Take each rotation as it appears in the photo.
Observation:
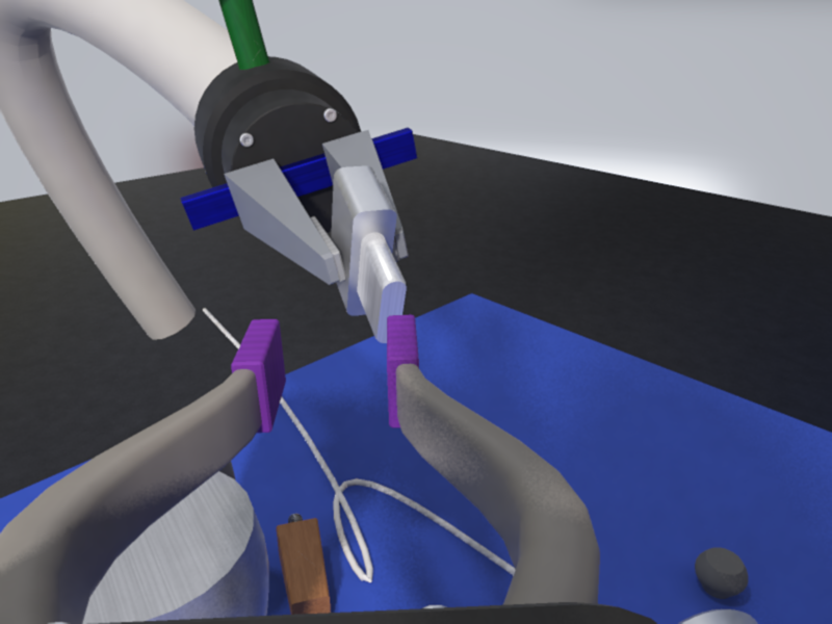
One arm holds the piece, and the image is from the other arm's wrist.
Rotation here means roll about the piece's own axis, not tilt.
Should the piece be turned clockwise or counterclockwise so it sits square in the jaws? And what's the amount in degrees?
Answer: Counterclockwise, 12 degrees
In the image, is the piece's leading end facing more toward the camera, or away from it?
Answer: Toward
